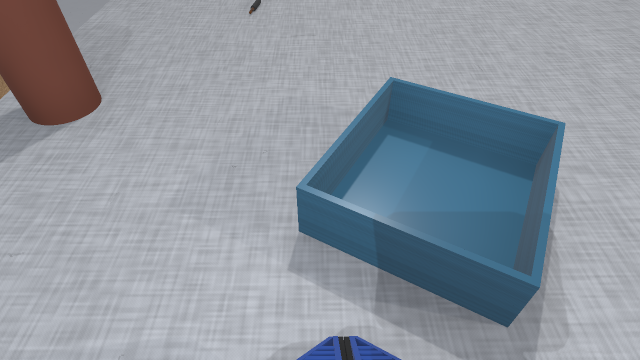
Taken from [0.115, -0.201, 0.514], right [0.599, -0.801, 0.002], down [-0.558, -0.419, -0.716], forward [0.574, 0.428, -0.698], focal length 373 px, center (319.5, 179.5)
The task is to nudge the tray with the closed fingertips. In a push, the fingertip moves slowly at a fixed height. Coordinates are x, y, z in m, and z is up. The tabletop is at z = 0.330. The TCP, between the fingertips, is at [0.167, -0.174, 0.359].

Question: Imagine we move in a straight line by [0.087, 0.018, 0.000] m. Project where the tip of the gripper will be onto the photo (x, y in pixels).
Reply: [406, 206]

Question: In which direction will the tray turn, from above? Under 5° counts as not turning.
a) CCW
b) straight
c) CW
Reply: b

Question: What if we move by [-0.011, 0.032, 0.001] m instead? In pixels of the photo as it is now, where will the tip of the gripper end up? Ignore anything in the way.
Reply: [265, 331]

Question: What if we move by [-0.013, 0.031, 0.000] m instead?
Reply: [263, 336]

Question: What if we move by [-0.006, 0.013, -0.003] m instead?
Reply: [309, 351]

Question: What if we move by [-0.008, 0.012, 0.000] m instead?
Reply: [308, 355]
